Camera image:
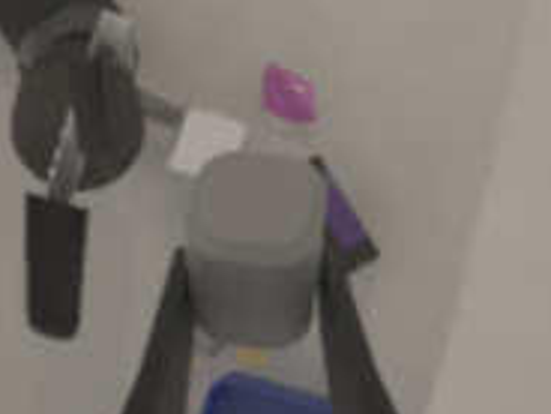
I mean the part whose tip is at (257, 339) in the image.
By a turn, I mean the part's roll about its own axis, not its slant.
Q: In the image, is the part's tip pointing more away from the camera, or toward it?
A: Away
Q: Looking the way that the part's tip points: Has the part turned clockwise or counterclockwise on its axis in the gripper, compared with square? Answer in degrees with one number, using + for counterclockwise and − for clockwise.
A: -10
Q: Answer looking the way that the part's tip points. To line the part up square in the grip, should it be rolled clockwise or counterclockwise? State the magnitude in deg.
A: Counterclockwise, 10°
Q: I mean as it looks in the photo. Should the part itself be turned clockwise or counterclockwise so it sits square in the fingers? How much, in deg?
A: Counterclockwise, 10°
